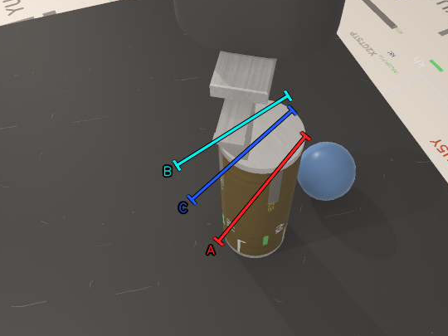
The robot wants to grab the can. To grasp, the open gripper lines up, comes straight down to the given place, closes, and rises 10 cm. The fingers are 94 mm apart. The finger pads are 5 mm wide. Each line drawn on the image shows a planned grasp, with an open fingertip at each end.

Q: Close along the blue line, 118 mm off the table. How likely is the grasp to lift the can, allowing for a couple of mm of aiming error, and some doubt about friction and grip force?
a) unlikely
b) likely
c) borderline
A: b
